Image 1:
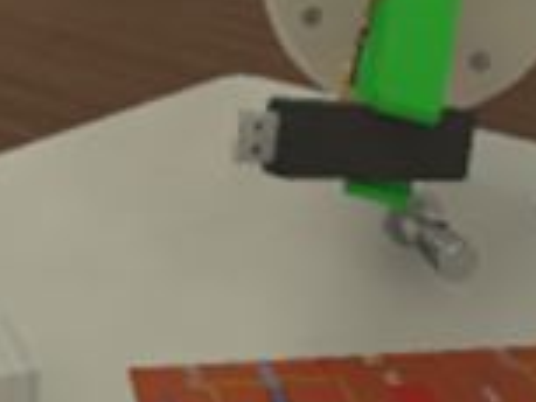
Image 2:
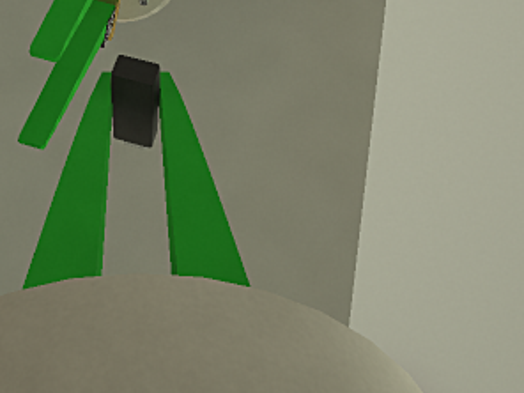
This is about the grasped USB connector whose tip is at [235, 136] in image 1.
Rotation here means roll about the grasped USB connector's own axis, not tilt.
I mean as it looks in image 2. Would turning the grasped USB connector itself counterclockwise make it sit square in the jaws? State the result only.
Yes
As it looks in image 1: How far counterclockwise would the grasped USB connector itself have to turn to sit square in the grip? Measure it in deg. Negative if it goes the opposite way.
-17
